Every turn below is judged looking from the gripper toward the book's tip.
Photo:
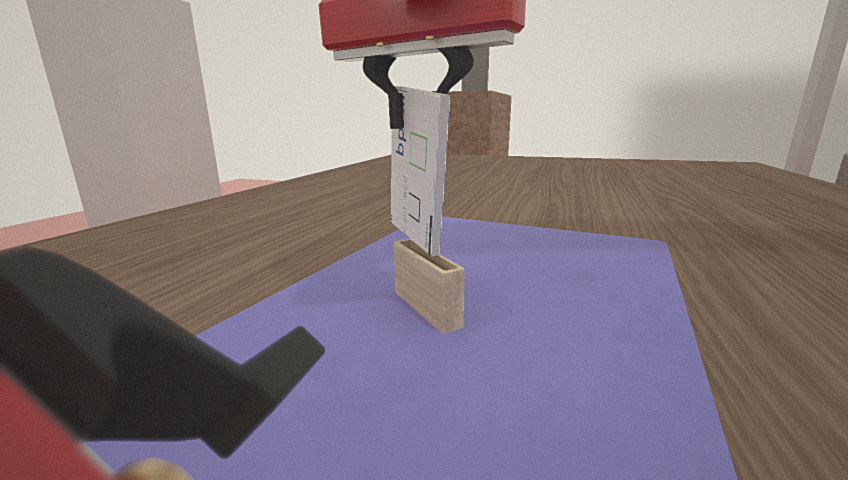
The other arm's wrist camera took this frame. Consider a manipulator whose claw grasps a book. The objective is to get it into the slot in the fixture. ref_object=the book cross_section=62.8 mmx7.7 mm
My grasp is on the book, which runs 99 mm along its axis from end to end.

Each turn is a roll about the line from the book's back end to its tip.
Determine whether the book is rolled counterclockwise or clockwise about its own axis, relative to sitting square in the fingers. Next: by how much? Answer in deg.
clockwise, 31°
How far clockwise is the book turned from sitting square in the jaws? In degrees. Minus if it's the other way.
+31
